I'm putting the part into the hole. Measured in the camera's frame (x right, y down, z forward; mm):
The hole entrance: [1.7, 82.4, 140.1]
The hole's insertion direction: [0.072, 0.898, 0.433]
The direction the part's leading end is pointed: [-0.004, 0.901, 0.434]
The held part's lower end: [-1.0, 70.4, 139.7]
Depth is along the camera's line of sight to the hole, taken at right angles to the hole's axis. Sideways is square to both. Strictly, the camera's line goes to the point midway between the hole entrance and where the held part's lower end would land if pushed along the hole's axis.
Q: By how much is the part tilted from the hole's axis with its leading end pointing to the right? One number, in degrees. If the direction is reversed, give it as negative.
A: -4
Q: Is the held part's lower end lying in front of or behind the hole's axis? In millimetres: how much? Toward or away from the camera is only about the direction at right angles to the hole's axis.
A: Behind, 5.1 mm
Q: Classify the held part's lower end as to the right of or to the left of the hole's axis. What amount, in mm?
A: Left, 1.4 mm
